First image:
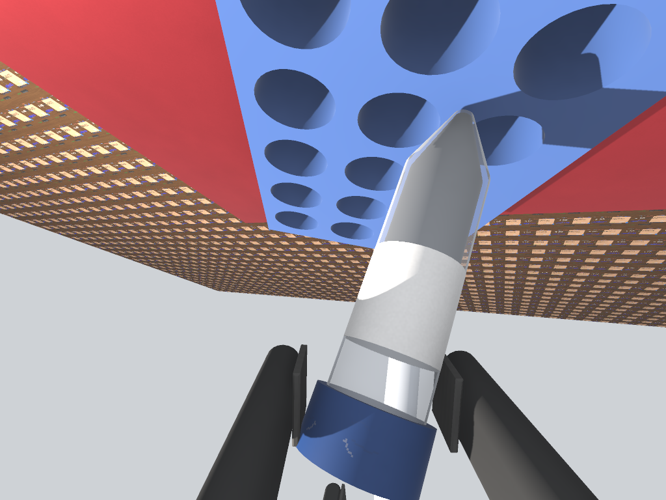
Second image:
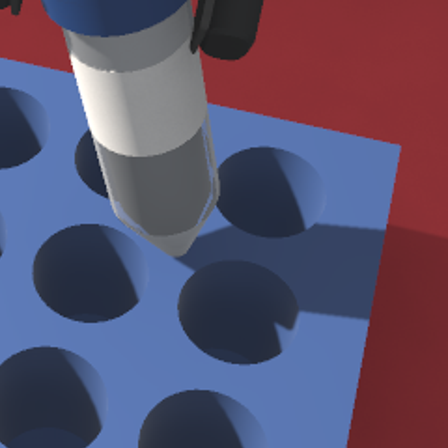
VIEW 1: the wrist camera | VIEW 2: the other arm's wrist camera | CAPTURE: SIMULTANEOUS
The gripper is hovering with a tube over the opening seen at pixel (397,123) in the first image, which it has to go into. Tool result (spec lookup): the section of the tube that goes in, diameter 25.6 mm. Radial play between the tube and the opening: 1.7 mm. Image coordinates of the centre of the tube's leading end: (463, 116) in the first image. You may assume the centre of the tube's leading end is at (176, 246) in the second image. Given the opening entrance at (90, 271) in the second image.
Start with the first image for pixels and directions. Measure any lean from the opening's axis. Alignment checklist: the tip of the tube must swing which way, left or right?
left

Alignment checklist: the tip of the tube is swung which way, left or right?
right

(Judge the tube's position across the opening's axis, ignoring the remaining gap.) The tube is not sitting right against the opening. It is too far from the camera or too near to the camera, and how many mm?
Too near to the camera, by 6.2 mm.

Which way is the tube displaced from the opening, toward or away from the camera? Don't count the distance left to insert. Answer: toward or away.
toward

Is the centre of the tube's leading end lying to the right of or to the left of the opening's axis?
right

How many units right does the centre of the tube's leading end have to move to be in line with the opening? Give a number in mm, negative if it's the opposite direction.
-21.5
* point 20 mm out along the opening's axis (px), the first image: (391, 171)
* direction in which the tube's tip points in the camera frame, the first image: [0.35, -0.89, 0.29]
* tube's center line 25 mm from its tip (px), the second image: (163, 186)
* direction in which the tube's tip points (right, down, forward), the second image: [0.26, 0.60, 0.76]
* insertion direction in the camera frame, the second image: [0.07, 0.58, 0.81]
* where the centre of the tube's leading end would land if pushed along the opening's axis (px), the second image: (175, 251)
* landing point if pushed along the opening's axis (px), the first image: (463, 110)
